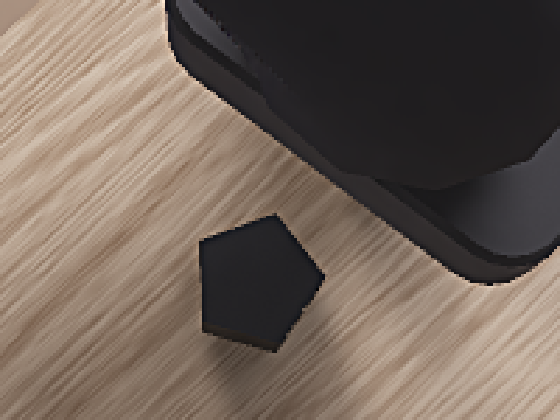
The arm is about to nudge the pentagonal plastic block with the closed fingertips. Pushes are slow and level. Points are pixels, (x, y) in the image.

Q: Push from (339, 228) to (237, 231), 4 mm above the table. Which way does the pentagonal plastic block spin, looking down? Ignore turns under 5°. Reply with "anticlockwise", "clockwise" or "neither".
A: anticlockwise
